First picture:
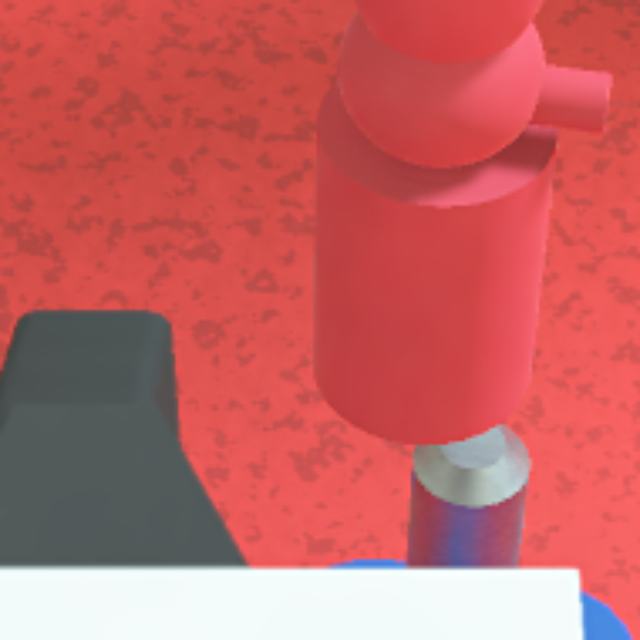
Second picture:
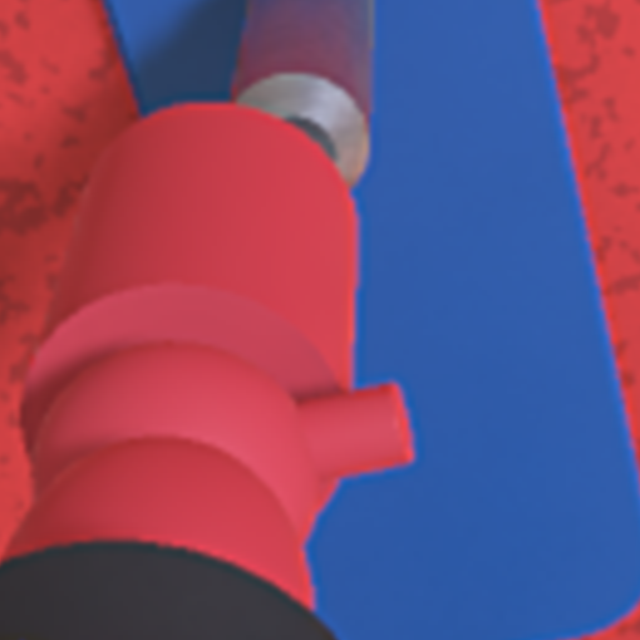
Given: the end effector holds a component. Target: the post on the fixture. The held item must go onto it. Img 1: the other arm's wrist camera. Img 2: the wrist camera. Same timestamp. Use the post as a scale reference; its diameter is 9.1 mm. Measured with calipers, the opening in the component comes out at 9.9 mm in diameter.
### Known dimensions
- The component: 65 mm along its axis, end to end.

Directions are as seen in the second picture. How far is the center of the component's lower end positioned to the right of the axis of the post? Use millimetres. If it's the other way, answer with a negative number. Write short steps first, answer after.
Leading end at [220, 230], post at [295, 155]
Gap along the axis ≈ 8.3 mm
Pushed straight on, it lands at [229, 174]
Its miss has a component of 62.1 px to the left
Scale that way ≈ 16.21 px/mm
Offset = 62.1 / 16.21 = 3.8 mm
Final answer: -3.8

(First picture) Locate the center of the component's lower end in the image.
[421, 365]

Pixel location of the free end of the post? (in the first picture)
[473, 443]

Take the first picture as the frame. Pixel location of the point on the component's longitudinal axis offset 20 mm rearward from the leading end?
[435, 164]

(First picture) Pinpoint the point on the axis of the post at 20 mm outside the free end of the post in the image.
[490, 256]

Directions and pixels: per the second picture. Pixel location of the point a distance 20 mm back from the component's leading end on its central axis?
[191, 394]

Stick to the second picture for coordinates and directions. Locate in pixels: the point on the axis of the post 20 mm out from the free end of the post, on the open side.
[279, 299]

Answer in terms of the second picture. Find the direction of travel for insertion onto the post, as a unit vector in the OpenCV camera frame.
[-0.07, -0.55, 0.83]

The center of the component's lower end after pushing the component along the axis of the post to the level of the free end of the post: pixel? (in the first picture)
[416, 439]
